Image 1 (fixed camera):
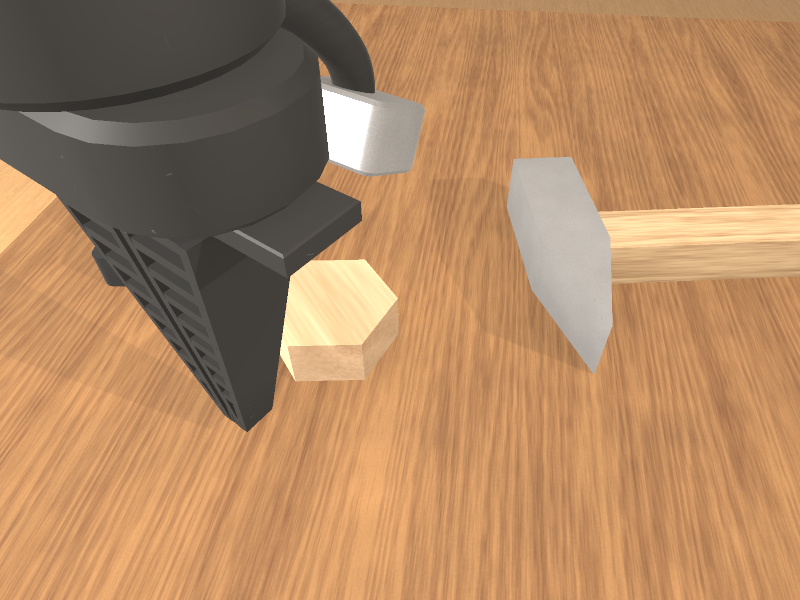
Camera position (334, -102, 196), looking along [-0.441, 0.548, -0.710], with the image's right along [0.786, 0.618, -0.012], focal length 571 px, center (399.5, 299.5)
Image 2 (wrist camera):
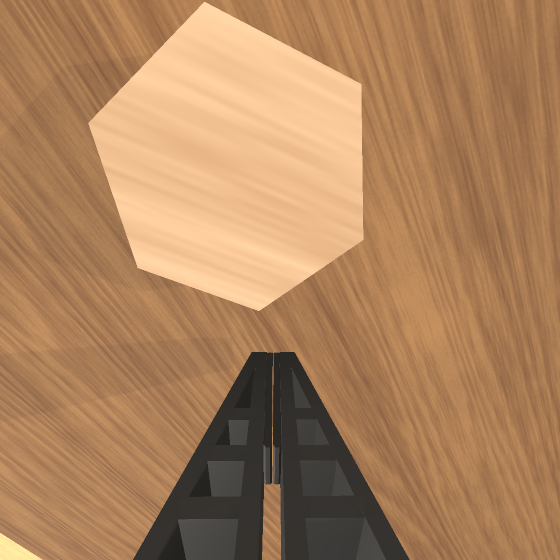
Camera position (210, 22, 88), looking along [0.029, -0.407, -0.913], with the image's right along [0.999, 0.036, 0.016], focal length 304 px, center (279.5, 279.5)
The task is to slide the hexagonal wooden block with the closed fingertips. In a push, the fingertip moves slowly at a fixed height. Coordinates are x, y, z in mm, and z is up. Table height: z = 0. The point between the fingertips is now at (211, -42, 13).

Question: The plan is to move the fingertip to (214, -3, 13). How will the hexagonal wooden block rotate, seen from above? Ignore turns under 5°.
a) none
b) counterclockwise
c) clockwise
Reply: b

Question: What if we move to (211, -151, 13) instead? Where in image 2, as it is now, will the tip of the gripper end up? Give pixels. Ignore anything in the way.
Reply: (266, 558)

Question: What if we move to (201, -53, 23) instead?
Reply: (237, 422)
